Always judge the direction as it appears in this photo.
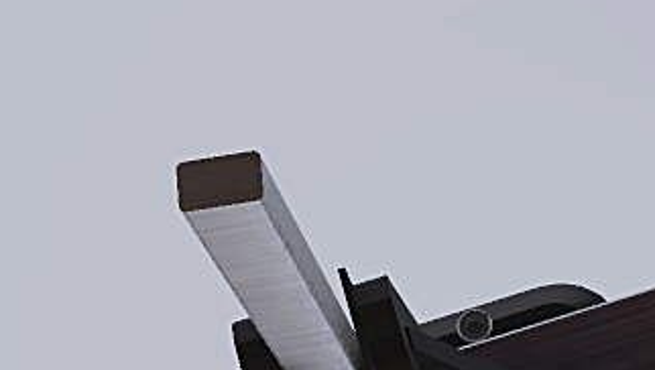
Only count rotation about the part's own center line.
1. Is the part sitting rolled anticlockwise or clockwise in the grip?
Clockwise
